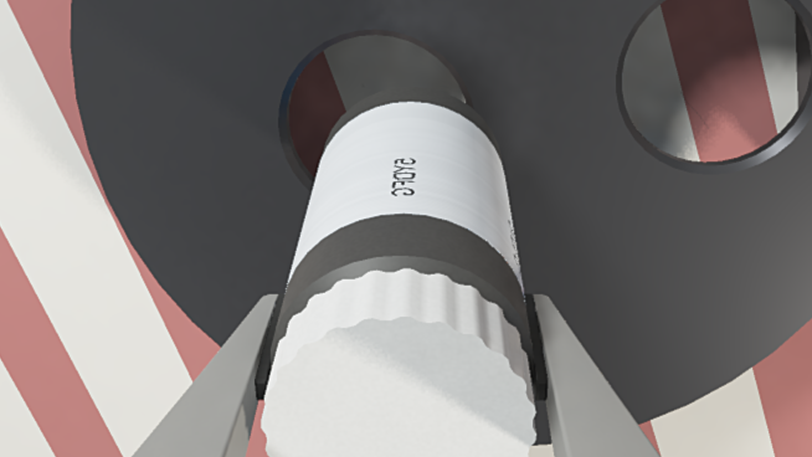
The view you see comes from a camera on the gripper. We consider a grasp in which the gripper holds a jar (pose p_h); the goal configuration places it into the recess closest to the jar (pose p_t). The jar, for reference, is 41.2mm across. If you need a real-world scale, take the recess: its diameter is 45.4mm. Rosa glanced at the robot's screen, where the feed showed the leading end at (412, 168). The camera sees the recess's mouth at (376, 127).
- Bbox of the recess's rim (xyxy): [285, 36, 468, 213]
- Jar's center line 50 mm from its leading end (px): (406, 286)
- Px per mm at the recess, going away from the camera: 3.9
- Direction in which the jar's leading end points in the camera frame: [0.00, -0.43, 0.90]
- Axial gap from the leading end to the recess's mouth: 0.016 m
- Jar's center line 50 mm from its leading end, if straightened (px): (392, 263)
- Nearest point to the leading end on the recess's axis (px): (369, 148)
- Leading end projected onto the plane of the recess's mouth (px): (416, 146)
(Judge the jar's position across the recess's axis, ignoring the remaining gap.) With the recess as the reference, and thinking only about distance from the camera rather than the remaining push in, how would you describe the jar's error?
Further from the camera than the target
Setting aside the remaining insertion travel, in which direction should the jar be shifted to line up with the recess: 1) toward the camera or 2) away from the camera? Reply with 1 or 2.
1
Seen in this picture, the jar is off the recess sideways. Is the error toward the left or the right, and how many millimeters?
Toward the right, 11 mm
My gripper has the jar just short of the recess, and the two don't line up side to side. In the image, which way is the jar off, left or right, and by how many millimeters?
Right, 11 mm
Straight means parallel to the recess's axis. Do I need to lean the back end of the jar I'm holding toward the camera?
Yes.
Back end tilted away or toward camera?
away
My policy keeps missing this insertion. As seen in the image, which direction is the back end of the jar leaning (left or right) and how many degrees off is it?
Right, 4 degrees
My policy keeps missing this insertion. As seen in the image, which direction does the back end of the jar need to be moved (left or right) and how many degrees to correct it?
Left, 4 degrees
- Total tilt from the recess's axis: 6 deg
